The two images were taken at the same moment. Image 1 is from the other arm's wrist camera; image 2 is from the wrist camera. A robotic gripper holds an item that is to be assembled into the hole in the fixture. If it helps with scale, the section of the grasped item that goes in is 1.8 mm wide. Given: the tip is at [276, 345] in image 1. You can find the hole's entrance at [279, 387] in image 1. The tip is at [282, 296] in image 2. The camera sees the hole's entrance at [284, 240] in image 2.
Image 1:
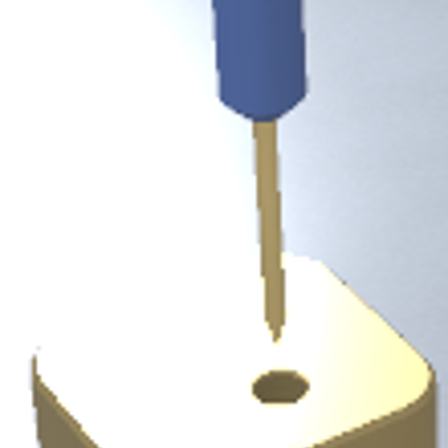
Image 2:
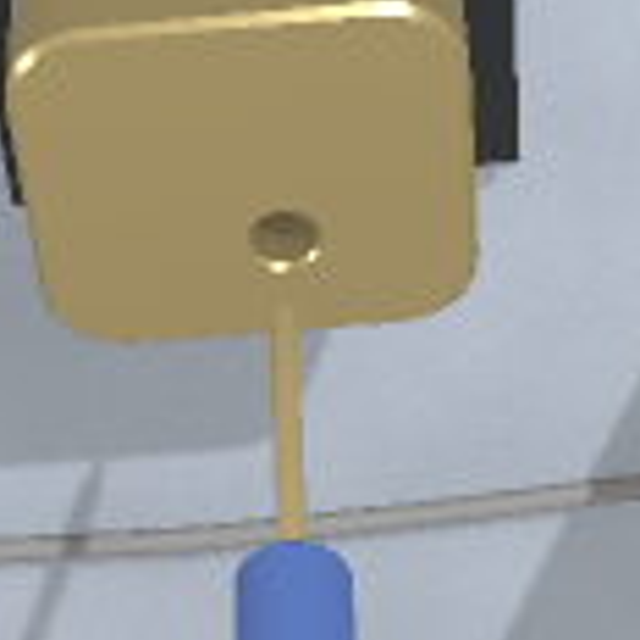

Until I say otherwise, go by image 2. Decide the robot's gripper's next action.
It's lined up and straight, so slide it straight in.
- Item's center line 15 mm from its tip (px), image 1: [268, 188]
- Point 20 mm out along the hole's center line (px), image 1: [268, 180]
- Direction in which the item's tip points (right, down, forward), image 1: [0.01, 0.87, 0.49]
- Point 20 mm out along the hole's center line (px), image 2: [293, 468]
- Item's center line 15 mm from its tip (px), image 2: [289, 470]
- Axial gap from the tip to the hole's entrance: 4.7 mm
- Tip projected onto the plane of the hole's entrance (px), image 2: [280, 246]
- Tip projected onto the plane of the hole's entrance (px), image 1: [279, 391]
